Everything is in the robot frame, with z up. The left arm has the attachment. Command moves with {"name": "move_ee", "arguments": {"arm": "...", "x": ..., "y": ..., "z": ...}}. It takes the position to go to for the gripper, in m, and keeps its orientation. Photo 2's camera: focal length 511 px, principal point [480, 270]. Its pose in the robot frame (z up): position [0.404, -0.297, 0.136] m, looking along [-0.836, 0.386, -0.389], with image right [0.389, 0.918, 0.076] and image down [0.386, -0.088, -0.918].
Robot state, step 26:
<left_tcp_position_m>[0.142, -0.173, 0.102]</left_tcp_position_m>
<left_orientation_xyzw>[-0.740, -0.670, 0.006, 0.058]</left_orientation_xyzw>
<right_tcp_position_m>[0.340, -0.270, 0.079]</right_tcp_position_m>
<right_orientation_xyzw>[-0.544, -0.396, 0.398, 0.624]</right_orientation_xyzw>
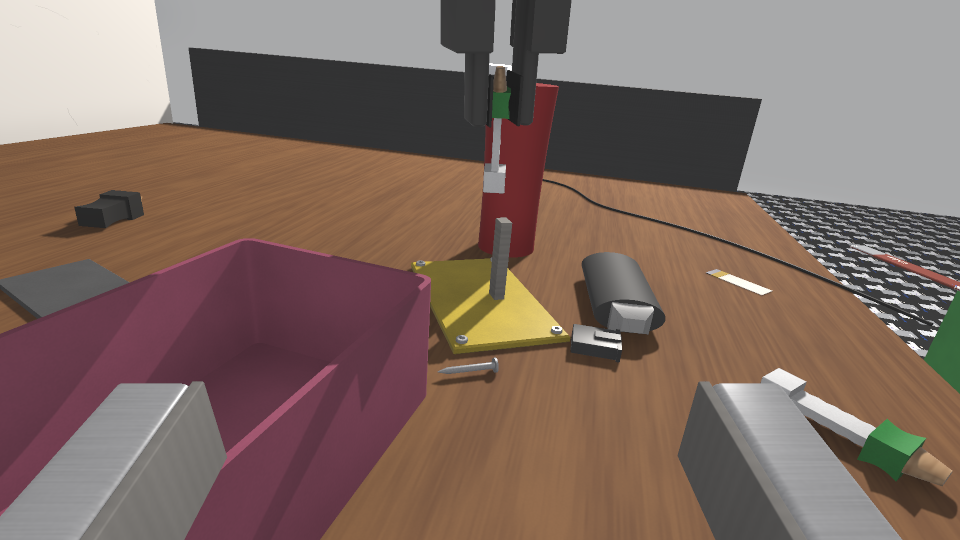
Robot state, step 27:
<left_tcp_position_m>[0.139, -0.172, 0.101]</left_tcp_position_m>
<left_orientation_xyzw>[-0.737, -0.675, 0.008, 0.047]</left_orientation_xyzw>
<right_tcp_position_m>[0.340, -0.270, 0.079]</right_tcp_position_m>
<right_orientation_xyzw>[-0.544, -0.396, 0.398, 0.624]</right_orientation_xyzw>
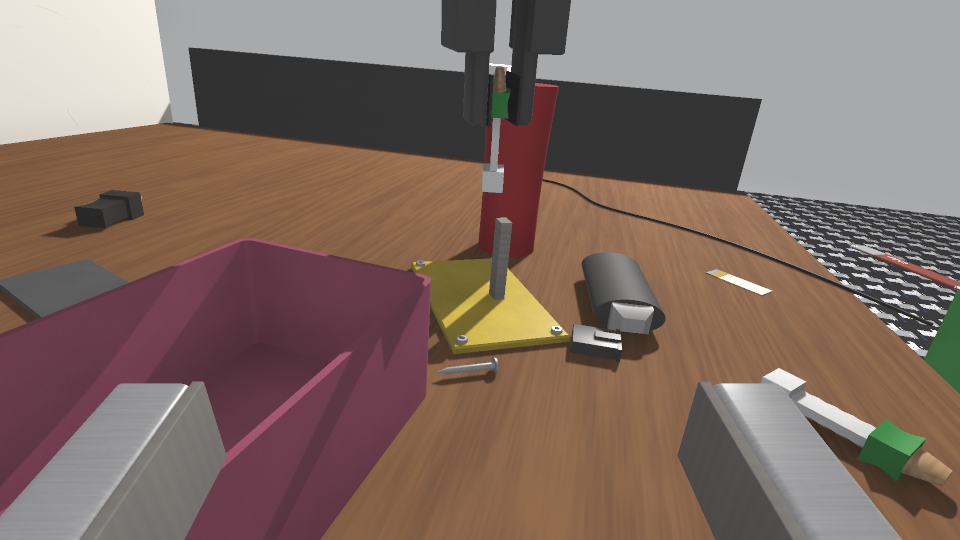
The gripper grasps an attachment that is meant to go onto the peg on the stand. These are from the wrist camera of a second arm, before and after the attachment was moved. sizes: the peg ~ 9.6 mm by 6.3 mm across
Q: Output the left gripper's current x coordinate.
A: 0.139 m
